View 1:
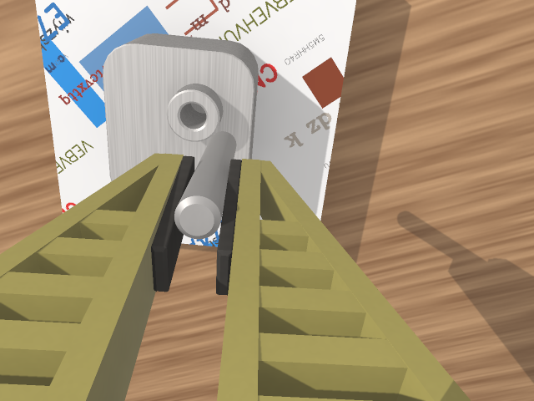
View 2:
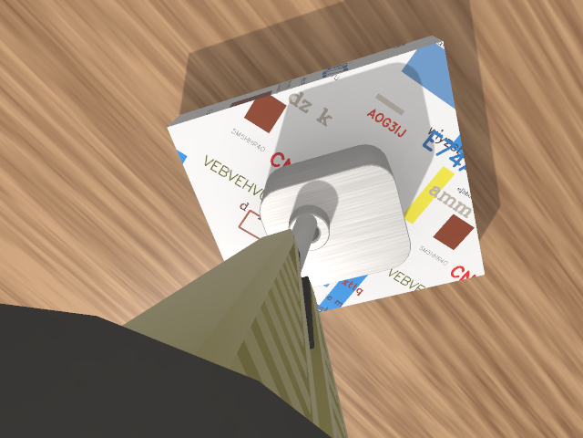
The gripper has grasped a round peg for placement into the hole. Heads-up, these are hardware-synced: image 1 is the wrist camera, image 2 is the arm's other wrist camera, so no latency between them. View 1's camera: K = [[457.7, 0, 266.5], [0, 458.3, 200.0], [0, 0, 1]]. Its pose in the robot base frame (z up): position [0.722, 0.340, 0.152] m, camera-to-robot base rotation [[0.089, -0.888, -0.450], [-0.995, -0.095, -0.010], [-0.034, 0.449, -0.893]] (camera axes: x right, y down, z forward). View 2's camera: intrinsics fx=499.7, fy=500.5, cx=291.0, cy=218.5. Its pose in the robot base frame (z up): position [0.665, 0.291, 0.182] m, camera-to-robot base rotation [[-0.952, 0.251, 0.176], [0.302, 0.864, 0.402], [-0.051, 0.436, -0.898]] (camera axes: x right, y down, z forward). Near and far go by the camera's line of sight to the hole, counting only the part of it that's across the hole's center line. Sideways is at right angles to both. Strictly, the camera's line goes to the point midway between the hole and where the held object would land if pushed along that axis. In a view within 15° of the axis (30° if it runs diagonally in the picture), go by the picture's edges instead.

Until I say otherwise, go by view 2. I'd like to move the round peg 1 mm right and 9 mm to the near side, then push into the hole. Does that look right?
No. That move goes the wrong way. Tilt the round peg's tail end 8.4° right, pivoting on its tip. Move the round peg 1 mm right and 9 mm to the far side. Then guide it straight in.
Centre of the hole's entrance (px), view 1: (192, 116)
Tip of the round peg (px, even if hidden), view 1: (223, 143)
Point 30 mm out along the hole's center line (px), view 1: (163, 163)
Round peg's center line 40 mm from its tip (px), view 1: (203, 201)
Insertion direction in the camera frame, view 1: [0.03, -0.45, 0.89]
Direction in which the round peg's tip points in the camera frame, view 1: [-0.02, -0.32, 0.95]
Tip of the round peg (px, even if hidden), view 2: (307, 221)
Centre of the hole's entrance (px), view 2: (308, 233)
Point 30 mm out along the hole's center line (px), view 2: (306, 287)
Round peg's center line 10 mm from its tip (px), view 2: (300, 238)
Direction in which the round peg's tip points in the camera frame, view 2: [0.20, -0.43, 0.88]
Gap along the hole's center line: 10 mm
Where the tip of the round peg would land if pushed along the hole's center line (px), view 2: (307, 206)
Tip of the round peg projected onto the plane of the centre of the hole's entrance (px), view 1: (228, 129)
